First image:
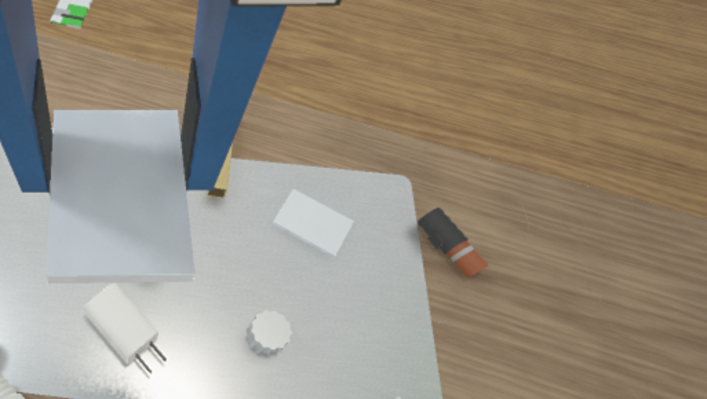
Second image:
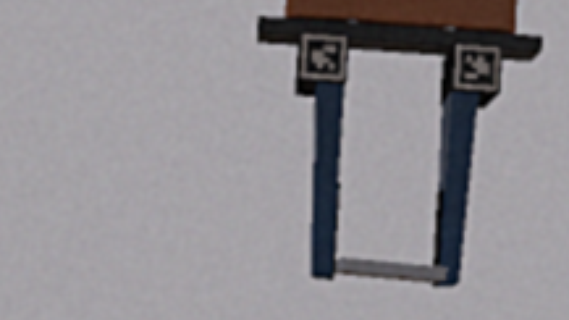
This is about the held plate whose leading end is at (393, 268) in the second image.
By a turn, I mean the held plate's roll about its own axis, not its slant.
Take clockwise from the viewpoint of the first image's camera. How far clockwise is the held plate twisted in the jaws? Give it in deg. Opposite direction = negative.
2
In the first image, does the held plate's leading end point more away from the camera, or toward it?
Toward
